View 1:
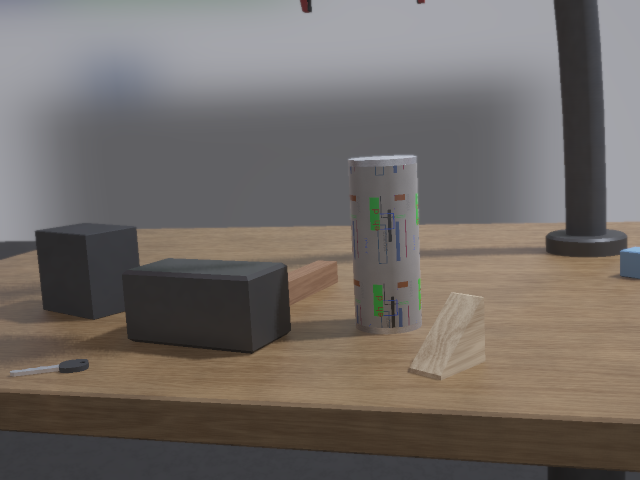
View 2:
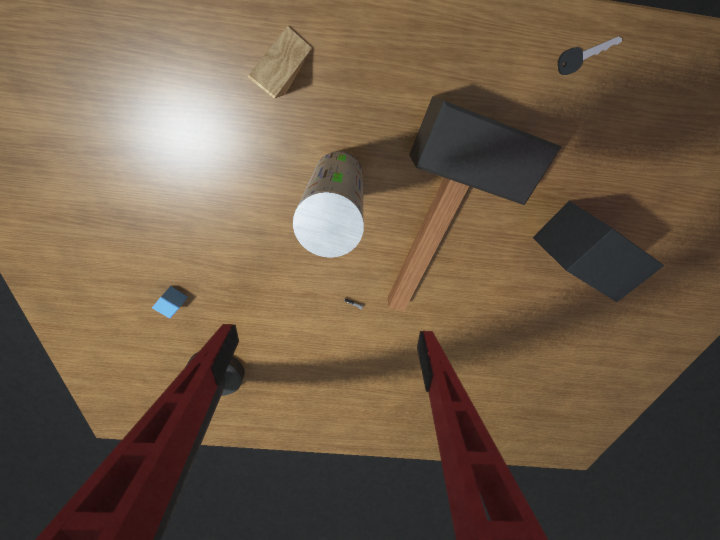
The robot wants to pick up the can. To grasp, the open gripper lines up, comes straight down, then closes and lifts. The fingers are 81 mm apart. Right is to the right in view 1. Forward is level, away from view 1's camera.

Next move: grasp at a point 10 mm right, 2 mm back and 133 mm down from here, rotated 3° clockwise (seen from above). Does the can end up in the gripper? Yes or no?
Yes
